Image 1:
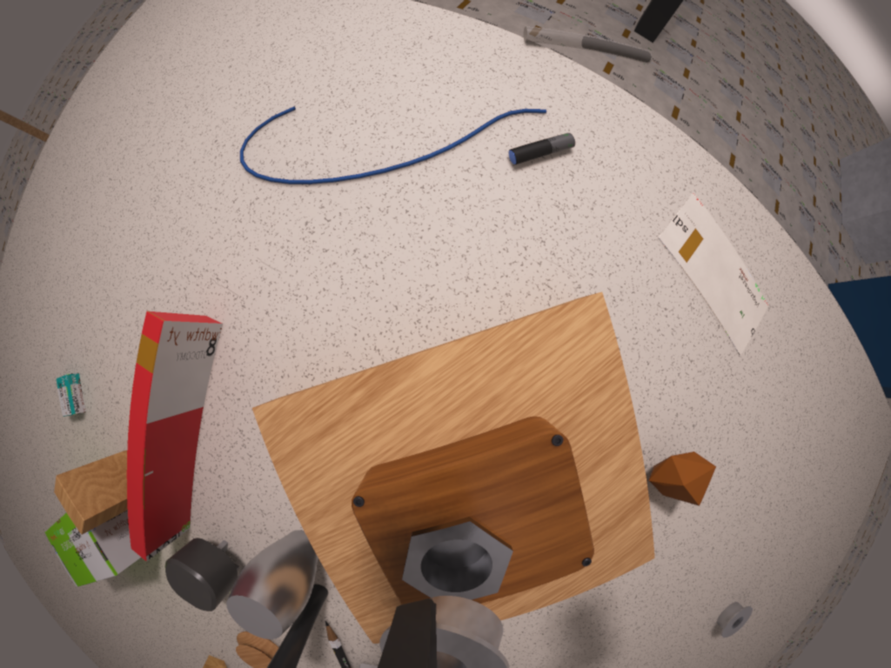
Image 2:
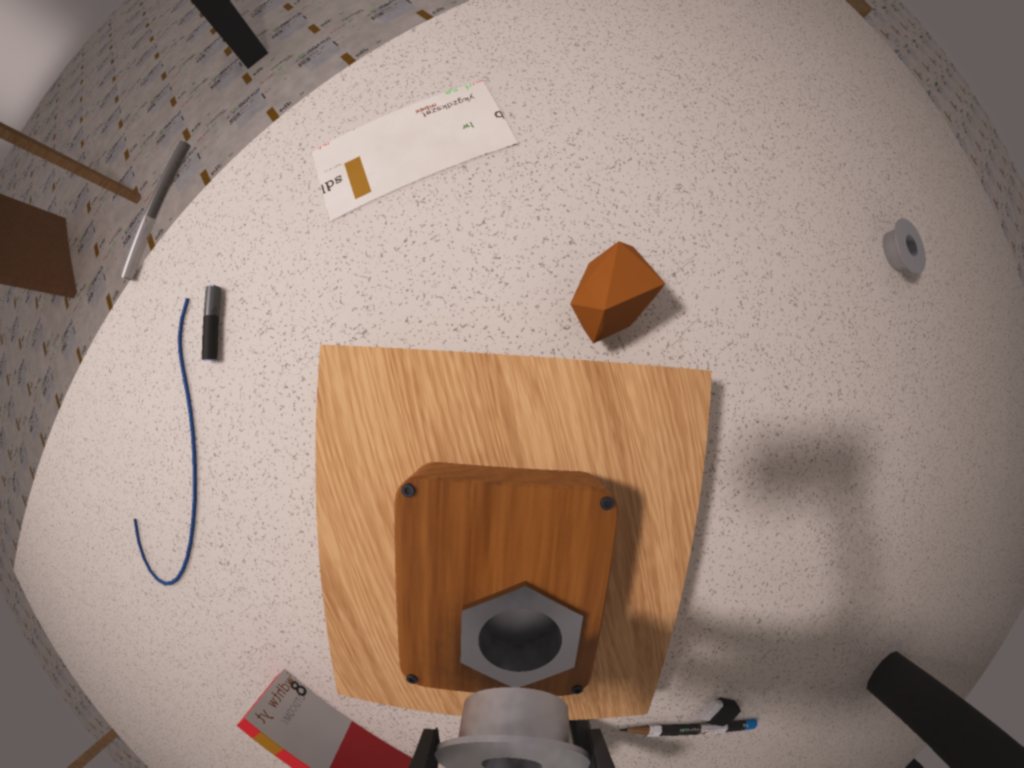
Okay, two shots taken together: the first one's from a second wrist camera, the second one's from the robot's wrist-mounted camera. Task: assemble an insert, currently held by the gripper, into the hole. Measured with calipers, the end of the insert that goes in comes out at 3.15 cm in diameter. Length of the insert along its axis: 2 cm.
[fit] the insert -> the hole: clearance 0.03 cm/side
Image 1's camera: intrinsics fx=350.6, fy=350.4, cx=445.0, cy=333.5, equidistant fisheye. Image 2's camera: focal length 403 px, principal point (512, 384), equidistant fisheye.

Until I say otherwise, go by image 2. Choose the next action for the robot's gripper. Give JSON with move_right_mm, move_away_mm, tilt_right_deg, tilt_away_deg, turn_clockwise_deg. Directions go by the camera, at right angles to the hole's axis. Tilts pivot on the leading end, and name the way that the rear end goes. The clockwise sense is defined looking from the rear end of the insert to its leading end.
{"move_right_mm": 2.0, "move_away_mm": 0.6, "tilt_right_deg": 4, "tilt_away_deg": -18, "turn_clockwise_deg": 0}
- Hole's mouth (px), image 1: (456, 567)
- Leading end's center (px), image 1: (459, 624)
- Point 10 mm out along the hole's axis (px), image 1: (457, 581)
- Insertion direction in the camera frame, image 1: [0.00, 0.00, 1.00]
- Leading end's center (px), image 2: (515, 710)
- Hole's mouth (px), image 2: (520, 642)
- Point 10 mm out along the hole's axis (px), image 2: (520, 657)
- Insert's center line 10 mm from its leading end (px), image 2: (513, 737)
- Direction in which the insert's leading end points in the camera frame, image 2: [0.06, -0.31, 0.95]
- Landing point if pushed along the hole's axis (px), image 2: (515, 640)
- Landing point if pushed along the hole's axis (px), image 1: (456, 564)
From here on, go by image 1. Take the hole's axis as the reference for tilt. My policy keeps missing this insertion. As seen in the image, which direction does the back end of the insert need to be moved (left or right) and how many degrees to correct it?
Right, 18.4 degrees
